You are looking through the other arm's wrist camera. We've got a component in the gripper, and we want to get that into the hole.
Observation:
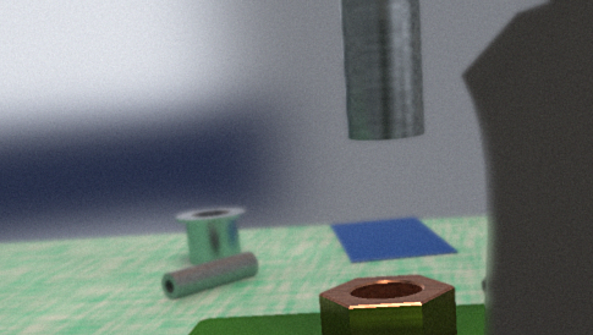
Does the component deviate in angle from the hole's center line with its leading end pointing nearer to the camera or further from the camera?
further
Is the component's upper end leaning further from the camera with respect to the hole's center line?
no
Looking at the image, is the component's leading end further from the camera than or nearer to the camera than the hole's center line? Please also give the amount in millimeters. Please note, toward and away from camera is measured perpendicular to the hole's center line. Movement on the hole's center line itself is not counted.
6.9 mm nearer
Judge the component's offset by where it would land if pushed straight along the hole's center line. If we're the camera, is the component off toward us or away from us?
toward us
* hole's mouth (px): (386, 289)
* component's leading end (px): (386, 135)
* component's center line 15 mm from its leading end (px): (381, 44)
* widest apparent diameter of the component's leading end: 77 px
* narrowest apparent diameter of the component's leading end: 9 px
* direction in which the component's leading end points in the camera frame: [0.07, 0.96, 0.29]
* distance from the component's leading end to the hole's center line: 7.1 mm
